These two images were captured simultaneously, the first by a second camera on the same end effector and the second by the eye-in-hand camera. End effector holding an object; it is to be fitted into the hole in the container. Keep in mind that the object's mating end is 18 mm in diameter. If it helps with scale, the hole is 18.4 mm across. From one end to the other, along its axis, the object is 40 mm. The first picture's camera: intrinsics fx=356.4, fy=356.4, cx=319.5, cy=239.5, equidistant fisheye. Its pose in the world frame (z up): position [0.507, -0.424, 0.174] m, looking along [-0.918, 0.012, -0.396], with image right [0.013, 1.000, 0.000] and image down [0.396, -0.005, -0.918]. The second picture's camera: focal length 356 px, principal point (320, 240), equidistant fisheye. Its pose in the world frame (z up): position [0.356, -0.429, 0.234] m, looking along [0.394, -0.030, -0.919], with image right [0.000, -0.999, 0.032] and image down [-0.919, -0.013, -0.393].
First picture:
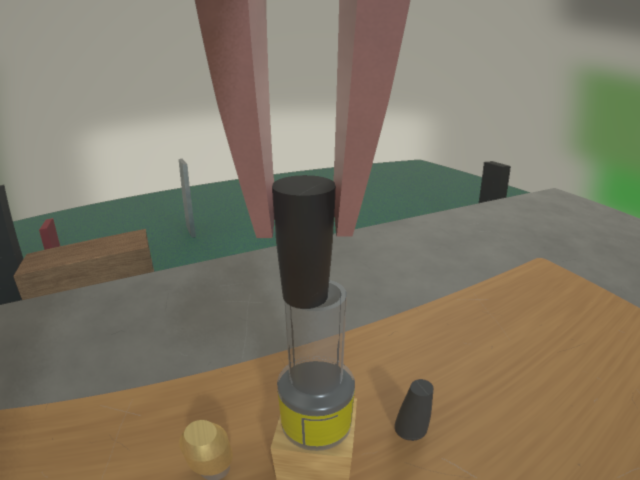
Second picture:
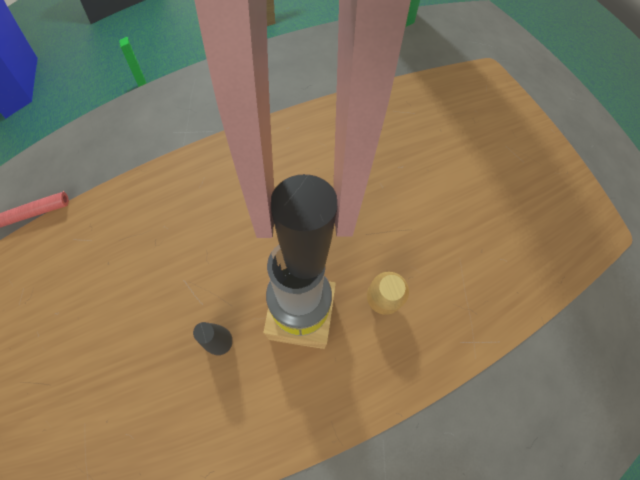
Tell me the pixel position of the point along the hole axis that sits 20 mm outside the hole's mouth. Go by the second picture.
(294, 245)

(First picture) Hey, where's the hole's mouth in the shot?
(315, 293)

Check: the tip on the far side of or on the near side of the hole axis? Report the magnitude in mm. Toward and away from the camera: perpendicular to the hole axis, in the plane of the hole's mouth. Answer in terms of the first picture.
2.1 mm to the near side

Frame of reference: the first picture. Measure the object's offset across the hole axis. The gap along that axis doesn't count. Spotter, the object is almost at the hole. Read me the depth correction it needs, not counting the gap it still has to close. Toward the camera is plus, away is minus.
-2.1 mm

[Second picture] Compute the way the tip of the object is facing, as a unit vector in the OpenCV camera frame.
[-0.02, 0.45, 0.89]

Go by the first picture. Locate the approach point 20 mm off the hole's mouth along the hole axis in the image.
(315, 241)

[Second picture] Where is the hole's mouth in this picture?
(296, 265)

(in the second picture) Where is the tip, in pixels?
(305, 259)

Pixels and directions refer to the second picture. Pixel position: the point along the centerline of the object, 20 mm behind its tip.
(304, 234)

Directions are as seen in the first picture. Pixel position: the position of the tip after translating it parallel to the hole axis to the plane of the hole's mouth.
(305, 296)

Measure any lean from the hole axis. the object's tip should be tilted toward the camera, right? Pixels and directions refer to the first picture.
yes

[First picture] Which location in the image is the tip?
(305, 295)

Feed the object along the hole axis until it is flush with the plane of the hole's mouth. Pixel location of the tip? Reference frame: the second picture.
(305, 260)

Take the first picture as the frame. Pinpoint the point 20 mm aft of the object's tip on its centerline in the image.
(304, 244)

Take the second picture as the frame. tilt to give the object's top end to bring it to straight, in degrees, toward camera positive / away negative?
+4°
